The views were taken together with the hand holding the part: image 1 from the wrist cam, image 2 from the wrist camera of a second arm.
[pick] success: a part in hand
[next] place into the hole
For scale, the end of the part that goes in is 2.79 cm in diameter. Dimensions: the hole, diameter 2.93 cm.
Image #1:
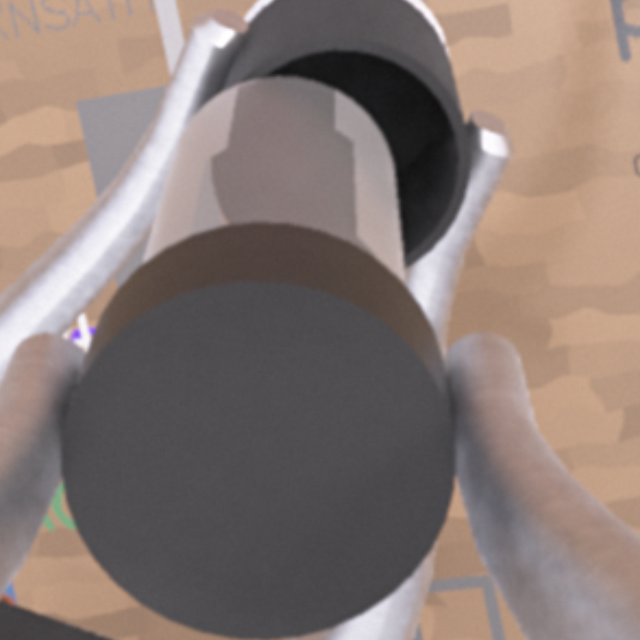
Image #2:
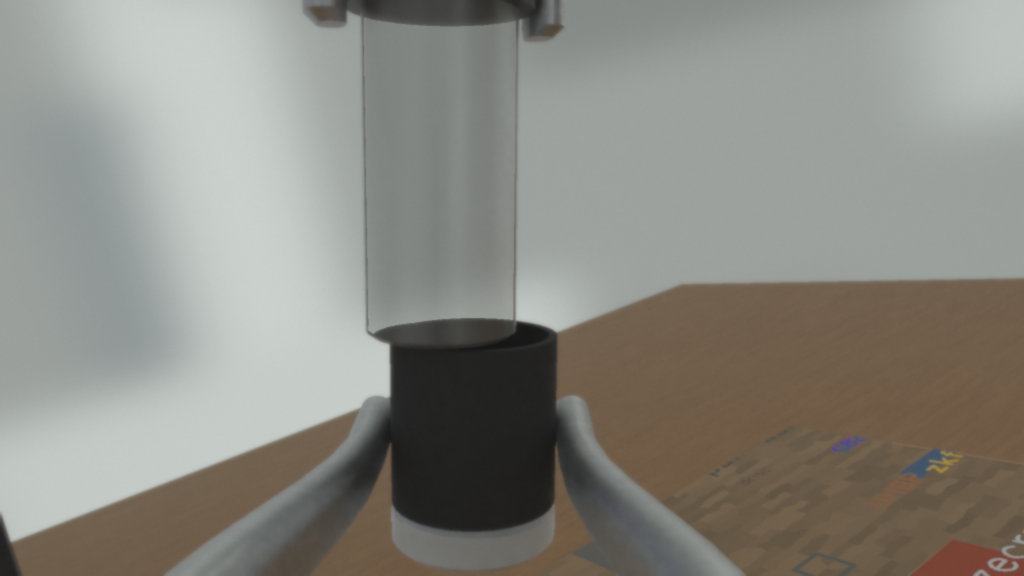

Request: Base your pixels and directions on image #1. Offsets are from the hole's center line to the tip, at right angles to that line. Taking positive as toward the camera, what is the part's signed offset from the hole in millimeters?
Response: -2.5 mm

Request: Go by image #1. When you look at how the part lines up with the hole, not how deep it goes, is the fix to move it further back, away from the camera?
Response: No

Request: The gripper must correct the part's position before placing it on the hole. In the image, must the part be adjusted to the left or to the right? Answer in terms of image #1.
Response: To the right

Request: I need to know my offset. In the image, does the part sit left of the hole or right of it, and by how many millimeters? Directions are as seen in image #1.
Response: Left of it, 7.2 mm

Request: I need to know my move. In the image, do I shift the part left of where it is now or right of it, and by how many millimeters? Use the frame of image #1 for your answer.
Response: Right of it, 7.2 mm
